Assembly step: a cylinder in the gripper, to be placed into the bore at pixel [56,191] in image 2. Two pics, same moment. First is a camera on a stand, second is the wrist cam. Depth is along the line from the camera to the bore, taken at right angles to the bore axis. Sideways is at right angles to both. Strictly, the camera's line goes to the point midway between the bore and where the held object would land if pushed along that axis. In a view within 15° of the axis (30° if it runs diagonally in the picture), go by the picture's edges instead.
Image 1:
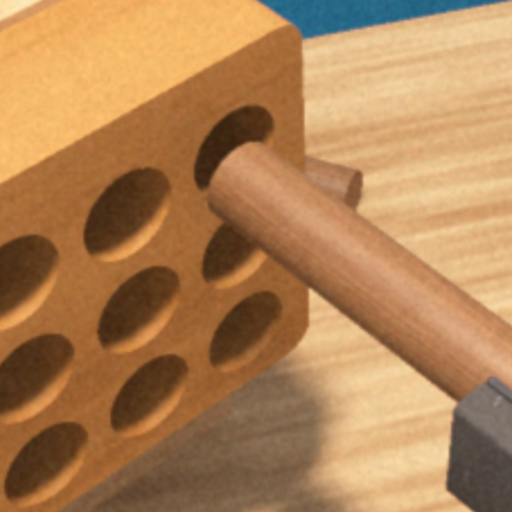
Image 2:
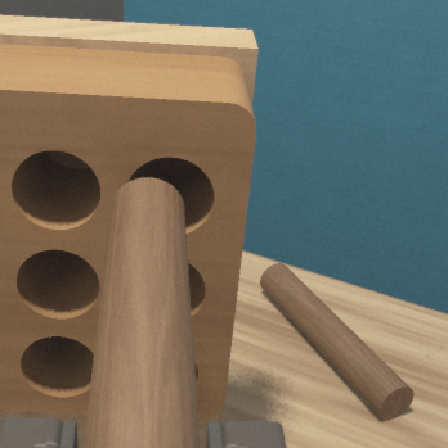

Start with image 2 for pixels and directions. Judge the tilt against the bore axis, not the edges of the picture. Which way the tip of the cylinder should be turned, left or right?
It should be turned to the right.

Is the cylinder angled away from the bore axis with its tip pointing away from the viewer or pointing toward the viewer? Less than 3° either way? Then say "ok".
ok

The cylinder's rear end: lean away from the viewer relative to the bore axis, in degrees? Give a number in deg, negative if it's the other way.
+2

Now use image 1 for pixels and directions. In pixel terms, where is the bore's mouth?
(128, 214)

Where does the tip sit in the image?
(238, 178)

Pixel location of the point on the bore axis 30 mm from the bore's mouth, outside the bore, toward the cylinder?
(242, 311)

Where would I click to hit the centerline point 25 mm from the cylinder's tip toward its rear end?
(341, 256)

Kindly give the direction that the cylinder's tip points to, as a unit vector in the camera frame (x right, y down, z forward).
[-0.69, -0.50, 0.53]

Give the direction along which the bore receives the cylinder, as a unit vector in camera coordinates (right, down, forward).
[-0.66, -0.49, 0.57]

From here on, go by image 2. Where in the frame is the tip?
(147, 209)

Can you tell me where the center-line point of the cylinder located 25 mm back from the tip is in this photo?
(145, 286)

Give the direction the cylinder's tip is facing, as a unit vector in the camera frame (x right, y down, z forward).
[-0.01, -0.48, 0.88]

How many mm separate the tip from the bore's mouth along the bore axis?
6.1 mm

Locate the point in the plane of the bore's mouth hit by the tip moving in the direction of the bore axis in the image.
(149, 195)

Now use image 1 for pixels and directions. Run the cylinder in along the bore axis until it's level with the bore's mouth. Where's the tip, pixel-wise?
(216, 161)

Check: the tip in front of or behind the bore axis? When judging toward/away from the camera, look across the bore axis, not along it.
Behind

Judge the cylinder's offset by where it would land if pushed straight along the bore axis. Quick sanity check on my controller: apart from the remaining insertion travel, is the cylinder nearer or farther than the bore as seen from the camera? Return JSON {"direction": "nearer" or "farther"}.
{"direction": "farther"}
